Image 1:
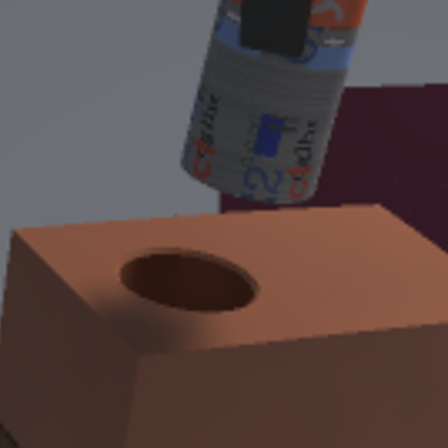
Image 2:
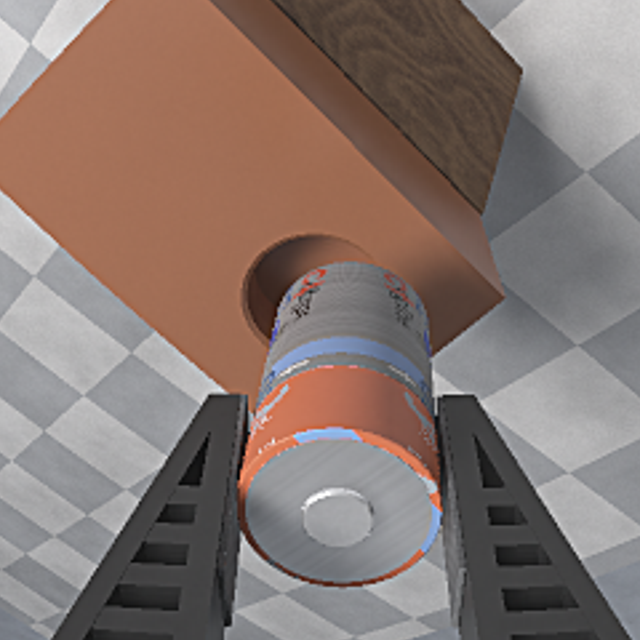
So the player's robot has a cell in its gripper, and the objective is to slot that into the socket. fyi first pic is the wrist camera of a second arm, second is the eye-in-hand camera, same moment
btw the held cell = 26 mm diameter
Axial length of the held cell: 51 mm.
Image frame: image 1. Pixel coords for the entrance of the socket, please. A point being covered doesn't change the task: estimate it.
(187, 278)

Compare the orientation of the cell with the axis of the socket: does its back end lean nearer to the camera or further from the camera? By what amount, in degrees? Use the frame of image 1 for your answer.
further, 1.9°

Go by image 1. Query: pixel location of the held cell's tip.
(247, 177)

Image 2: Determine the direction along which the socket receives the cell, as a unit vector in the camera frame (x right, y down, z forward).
[-0.02, -0.34, 0.94]

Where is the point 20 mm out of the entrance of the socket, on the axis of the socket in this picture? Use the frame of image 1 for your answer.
(205, 187)

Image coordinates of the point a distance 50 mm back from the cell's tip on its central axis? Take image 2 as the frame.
(338, 514)

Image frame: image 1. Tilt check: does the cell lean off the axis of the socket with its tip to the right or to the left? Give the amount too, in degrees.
left, 2.5°

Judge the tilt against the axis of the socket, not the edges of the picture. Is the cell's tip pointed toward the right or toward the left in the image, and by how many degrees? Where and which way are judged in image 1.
Toward the left, 2.5°

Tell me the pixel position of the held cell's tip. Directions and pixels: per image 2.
(352, 330)

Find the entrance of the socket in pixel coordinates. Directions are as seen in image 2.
(315, 301)

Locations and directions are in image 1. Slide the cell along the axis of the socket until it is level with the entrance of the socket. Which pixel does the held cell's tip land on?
(221, 302)

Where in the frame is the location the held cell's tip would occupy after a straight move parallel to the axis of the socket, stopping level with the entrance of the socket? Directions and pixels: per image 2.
(351, 261)

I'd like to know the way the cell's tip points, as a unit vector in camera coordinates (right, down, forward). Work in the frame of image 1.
[-0.26, 0.80, 0.54]

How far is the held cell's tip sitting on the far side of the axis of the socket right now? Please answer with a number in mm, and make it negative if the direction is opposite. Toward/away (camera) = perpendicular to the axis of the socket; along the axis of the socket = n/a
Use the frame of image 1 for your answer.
-8

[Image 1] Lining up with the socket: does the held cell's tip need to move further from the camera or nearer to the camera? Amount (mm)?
further, 8 mm

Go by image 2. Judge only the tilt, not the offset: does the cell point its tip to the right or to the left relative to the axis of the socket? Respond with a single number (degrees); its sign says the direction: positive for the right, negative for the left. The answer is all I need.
+2.4

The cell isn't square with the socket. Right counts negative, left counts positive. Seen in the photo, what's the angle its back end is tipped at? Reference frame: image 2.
2.4°
